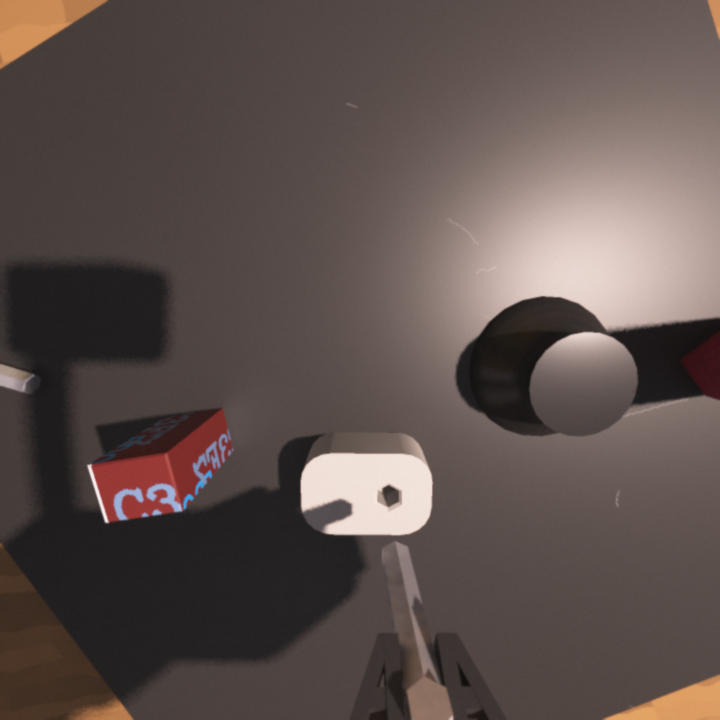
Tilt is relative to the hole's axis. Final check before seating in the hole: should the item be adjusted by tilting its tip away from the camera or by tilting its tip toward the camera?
It should be adjusted by tilting its tip 6° away from the camera.

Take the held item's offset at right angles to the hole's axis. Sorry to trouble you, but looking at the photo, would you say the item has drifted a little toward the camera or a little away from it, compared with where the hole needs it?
away

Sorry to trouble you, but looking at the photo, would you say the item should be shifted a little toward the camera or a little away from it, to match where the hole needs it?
toward

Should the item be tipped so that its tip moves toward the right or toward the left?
Its tip should move toward the right.

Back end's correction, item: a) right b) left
b

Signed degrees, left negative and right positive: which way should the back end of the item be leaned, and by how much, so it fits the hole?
-3°
